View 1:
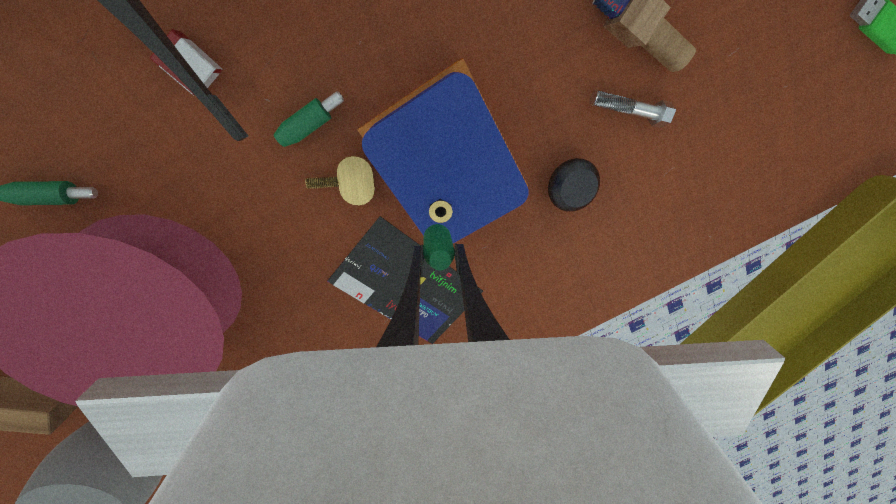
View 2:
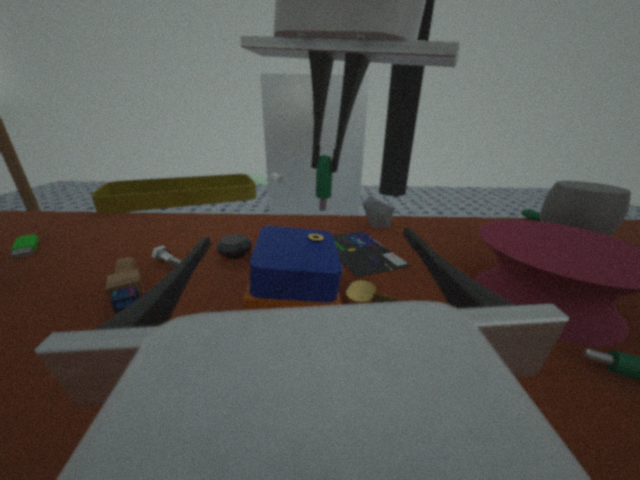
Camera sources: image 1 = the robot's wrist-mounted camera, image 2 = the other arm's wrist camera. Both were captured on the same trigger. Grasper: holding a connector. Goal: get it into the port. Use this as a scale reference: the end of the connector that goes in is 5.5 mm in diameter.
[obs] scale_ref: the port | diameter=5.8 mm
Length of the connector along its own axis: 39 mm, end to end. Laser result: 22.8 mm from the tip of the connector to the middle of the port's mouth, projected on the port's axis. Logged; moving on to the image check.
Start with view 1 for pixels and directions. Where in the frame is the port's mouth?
(440, 211)
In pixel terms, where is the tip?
(436, 230)
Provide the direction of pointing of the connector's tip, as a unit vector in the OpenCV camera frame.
[-0.08, -0.33, 0.94]
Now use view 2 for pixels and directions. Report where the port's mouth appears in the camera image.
(315, 237)
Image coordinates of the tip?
(322, 209)
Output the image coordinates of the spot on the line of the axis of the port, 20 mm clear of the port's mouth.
(319, 212)
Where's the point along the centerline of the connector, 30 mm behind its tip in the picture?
(324, 169)
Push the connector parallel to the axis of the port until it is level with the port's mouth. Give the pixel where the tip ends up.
(318, 238)
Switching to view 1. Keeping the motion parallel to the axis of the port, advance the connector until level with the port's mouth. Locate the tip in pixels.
(435, 211)
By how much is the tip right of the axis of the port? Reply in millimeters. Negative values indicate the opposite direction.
-2.5
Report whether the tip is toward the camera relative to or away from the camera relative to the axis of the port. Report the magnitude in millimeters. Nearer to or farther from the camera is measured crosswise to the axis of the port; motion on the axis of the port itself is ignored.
Toward, 0.4 mm
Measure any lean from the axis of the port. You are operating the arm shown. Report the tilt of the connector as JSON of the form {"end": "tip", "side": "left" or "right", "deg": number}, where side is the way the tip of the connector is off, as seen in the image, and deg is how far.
{"end": "tip", "side": "left", "deg": 2}
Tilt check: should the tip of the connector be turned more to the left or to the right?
right
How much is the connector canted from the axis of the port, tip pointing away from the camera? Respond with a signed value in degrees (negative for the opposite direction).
9
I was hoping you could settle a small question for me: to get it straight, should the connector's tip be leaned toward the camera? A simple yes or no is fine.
Yes
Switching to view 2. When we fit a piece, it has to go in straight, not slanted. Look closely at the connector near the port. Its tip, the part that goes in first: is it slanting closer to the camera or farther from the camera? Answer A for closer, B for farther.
B
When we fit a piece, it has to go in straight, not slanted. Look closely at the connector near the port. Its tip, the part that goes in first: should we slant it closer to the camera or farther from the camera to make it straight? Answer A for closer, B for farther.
A
